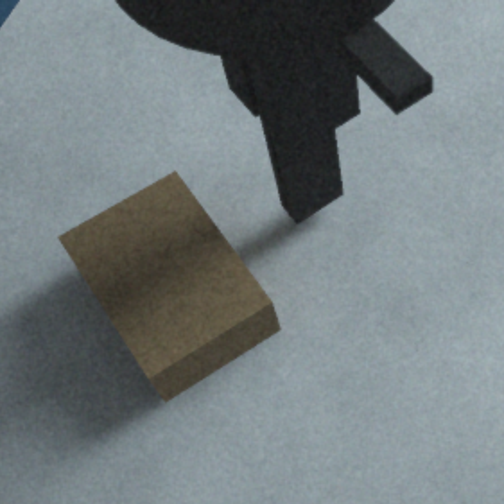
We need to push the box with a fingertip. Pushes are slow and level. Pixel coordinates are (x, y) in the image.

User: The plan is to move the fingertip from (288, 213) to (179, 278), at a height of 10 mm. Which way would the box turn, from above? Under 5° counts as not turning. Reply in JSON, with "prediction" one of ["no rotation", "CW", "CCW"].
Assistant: {"prediction": "no rotation"}
